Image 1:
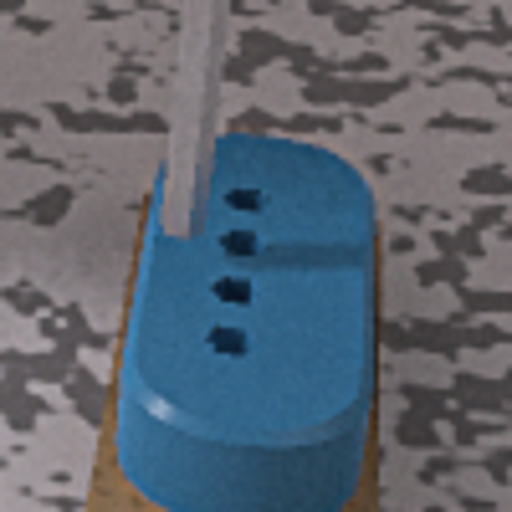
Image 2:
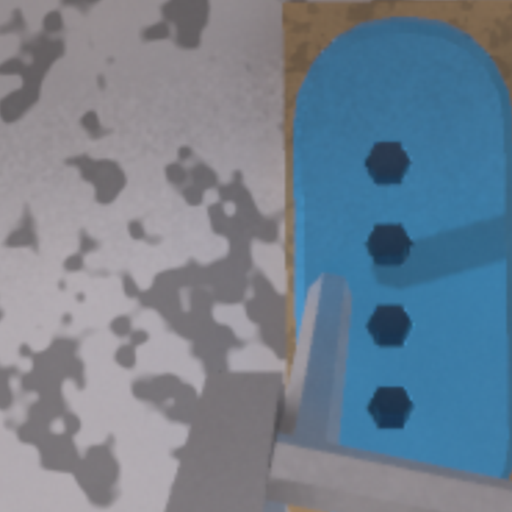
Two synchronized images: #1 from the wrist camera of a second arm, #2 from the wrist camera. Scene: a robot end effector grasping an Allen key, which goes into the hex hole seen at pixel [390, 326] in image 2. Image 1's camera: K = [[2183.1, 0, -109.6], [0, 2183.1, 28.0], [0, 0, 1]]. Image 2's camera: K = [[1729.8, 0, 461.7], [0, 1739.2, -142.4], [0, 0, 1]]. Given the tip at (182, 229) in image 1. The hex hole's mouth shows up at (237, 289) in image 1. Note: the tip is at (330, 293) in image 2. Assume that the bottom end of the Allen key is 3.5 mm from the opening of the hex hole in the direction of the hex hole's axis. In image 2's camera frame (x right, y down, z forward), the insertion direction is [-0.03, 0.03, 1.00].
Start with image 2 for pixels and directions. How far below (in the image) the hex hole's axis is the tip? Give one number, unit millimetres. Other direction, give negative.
-4.2
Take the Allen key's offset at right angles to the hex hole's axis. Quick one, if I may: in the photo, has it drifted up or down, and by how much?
Up, 4.2 mm
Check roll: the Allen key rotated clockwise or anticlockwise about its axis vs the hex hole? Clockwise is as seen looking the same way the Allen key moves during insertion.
clockwise
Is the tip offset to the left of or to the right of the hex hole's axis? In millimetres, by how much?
6.1 mm left
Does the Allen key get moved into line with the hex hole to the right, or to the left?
right
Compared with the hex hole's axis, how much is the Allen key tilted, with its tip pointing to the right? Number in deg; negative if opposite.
-1
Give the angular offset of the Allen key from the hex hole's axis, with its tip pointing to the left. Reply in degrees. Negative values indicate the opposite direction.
1
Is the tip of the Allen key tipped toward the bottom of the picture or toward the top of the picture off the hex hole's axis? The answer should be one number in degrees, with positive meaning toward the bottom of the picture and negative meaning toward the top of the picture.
0
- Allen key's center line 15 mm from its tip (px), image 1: (196, 100)
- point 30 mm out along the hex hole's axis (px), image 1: (265, 23)
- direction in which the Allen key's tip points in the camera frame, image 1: [-0.03, 0.88, 0.47]
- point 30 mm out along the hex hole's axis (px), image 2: (386, 408)
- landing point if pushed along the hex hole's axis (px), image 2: (332, 285)
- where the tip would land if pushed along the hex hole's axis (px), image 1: (179, 258)
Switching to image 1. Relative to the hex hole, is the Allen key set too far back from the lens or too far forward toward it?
Too far back from the lens, 4.4 mm.
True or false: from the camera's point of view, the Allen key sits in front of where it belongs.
False
